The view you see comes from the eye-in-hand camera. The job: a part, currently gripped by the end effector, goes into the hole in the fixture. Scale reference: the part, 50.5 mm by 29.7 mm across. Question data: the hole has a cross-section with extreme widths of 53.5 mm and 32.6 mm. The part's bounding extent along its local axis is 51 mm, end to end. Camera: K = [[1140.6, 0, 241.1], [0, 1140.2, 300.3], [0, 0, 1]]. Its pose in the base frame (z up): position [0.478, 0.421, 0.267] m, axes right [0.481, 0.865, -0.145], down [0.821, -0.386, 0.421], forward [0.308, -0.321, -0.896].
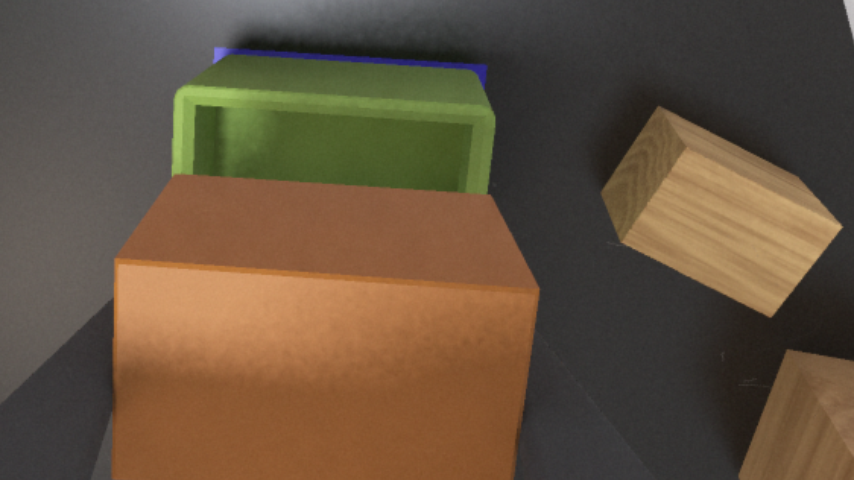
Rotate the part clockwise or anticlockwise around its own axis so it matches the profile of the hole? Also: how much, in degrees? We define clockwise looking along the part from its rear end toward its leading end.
0°

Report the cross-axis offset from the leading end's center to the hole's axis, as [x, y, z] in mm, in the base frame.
[-4.0, -0.8, -0.4]

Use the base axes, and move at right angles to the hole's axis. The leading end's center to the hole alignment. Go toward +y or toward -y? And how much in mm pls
-y, 0.8 mm

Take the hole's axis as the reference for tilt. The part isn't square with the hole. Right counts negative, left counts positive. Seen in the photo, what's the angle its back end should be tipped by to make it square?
3°

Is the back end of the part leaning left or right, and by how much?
Right, 3°

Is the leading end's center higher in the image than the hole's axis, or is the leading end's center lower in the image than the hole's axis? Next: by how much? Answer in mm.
lower, 3.2 mm

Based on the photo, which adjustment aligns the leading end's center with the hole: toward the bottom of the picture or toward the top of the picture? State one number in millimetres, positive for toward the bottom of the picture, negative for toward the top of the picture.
-3.2

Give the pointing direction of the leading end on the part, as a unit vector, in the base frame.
[0.08, -0.11, -0.99]

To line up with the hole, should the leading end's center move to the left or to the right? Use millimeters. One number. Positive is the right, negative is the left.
-2.6

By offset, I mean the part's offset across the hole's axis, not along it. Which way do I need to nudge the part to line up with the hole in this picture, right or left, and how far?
Left, 2.6 mm

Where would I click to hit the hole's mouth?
[325, 199]

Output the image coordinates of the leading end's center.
[324, 271]

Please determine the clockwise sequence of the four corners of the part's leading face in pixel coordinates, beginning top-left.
[178, 176], [486, 197], [466, 364], [173, 341]

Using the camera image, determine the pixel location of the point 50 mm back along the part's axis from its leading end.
[315, 388]

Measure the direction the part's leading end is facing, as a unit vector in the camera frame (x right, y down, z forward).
[0.09, -0.31, 0.95]

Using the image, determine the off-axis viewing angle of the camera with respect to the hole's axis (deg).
14°

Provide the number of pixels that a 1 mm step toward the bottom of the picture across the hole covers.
5.0

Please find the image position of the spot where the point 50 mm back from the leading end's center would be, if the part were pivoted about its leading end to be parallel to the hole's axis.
[295, 388]

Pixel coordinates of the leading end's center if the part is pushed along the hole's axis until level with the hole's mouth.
[338, 215]
